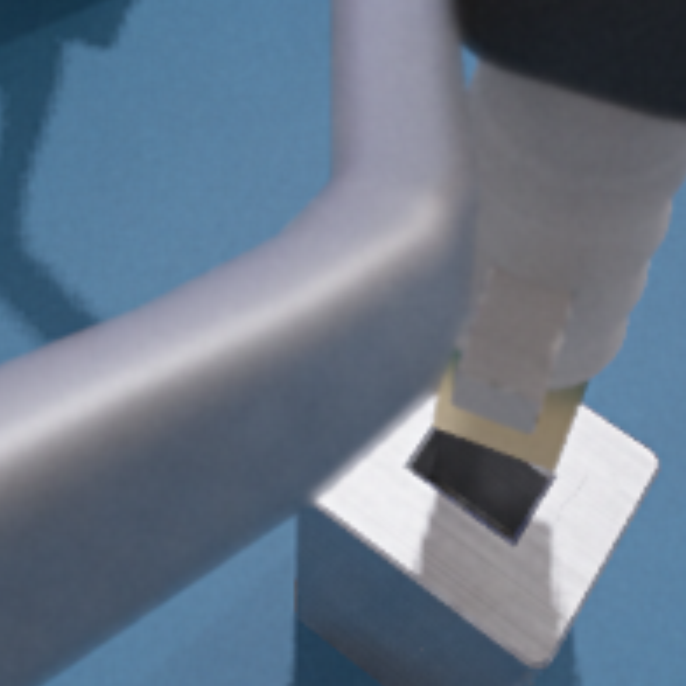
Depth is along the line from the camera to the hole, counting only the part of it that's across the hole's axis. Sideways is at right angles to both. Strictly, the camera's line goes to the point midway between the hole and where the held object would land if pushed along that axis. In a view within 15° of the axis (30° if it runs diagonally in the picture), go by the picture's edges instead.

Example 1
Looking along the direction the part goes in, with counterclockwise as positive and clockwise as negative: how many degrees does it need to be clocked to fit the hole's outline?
-14.4°
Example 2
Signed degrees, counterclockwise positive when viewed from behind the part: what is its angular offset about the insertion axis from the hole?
+14.4
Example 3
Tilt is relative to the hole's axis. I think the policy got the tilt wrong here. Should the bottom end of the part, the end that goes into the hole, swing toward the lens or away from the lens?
away
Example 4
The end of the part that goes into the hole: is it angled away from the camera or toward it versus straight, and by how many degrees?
Toward the camera, 2.0°
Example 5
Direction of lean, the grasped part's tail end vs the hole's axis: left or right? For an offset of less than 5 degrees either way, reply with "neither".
neither
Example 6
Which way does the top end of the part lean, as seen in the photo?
Left
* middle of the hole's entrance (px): (480, 471)
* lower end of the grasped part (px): (503, 415)
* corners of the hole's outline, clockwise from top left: (449, 407), (550, 476), (512, 538), (410, 465)
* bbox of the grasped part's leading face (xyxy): [434, 361, 571, 471]
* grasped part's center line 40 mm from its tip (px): (579, 121)
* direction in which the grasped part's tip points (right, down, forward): [0.00, 0.62, 0.78]
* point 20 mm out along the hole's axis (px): (512, 387)
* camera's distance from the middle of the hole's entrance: 12.2 cm
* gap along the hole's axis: 14.2 mm
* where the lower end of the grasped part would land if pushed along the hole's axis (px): (481, 472)
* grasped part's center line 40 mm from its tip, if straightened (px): (603, 154)
